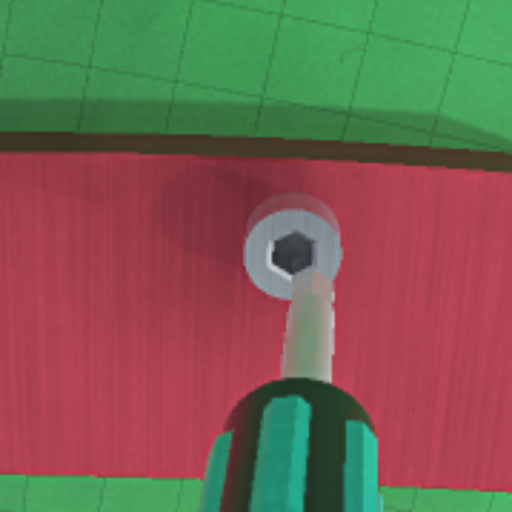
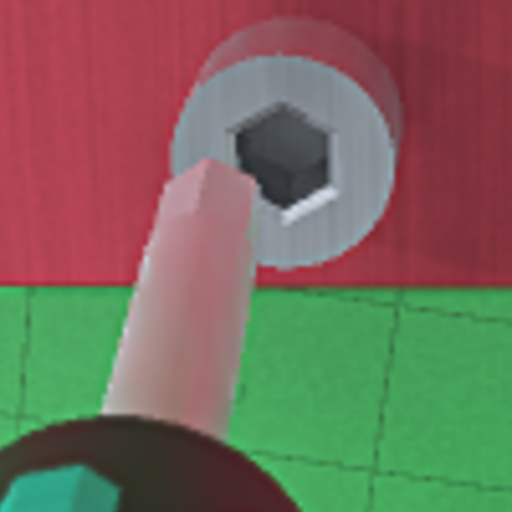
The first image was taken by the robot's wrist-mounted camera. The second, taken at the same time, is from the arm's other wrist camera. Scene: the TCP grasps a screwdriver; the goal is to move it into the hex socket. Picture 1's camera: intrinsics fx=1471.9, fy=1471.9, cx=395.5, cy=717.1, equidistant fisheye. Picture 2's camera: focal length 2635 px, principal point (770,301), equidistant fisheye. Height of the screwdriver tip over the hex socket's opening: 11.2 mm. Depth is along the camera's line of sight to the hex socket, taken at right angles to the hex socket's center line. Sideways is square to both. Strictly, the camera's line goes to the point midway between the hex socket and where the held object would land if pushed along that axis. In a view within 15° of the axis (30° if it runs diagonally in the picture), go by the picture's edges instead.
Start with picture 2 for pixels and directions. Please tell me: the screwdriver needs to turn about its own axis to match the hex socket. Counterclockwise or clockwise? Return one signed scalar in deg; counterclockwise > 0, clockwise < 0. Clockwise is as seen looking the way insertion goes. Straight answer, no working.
-2
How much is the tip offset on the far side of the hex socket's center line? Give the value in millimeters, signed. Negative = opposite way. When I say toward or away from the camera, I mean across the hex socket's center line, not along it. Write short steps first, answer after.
Picture 2: tip at (213,204), hex socket at (282,163)
Picture 1: tip at (313,290), hex socket at (292,255)
Let g be the gap along the axis, d the offset away from picture 2's camera, and s the offset to the right in picture 2
s ≈ -3.3 mm
In picture 2 it looks 3.6 mm out along the axis: 0.35 g + 0.94 d + 0.03 s = 3.6
In picture 1 it looks 5.1 mm out along the axis: 0.34 g - 0.87 d - 0.36 s = 5.1
Solving: g = 11.0 mm, d = -0.2 mm
=> -0.2
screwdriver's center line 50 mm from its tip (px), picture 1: (299,447)
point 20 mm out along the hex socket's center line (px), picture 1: (292,303)
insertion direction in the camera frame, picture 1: [-0.06, -0.61, 0.79]
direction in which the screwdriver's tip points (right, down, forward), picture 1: [-0.02, -0.61, 0.79]
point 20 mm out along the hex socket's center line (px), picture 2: (247,277)
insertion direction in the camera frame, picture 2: [-0.07, -0.38, 0.92]
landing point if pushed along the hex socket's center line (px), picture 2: (235,145)
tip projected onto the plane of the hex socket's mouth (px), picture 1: (312,263)
